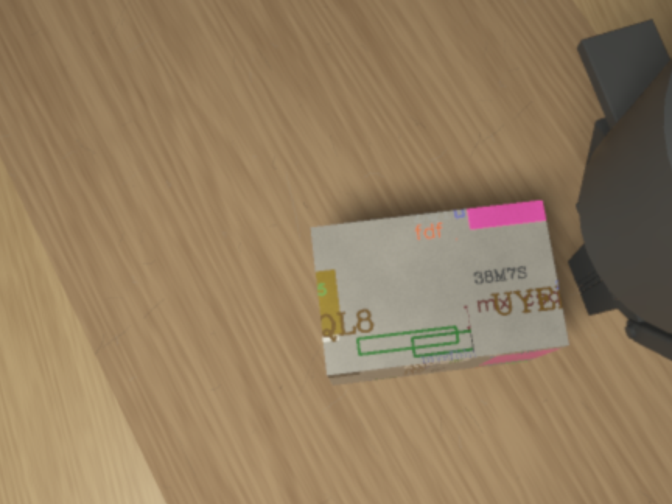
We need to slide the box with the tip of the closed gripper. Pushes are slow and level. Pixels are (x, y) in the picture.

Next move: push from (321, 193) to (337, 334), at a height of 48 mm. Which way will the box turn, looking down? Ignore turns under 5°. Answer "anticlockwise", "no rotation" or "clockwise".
anticlockwise

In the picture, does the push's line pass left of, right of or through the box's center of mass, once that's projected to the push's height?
Left of it

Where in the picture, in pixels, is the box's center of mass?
(428, 300)

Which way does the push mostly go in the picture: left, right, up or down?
down
